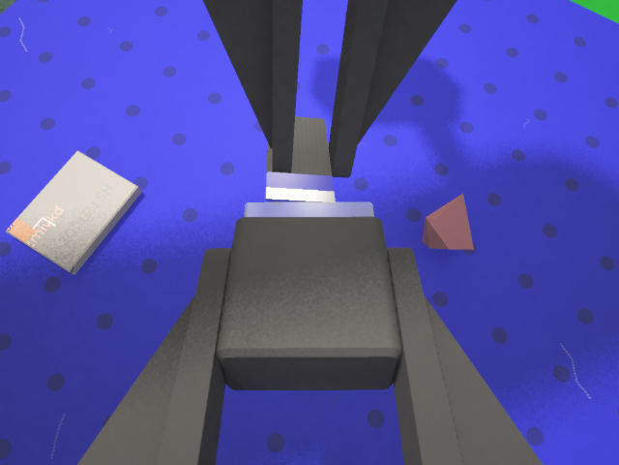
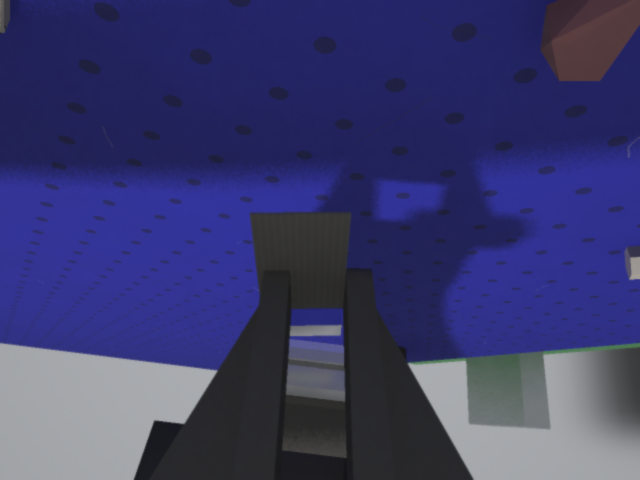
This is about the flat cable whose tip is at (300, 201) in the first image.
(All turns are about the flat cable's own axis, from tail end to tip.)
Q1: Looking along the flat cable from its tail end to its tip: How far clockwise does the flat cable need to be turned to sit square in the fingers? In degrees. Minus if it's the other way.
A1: 2

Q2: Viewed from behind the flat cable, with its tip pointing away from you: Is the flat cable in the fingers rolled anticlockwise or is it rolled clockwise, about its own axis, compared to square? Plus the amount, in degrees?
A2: 2° anticlockwise

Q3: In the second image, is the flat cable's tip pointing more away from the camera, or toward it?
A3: Away

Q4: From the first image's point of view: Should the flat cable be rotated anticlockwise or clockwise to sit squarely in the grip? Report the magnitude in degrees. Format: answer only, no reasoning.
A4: 2° anticlockwise
